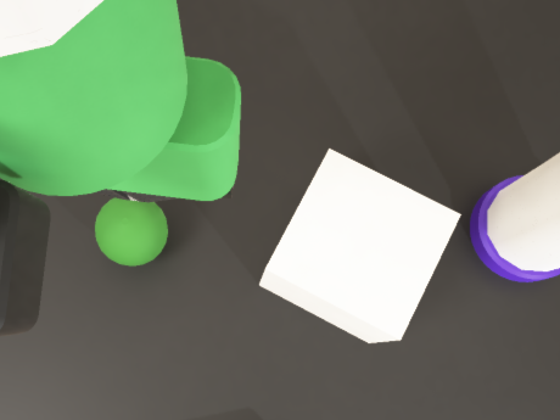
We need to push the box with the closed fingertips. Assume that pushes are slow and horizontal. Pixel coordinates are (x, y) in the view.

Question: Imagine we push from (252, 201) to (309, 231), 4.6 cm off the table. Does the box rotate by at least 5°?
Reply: No
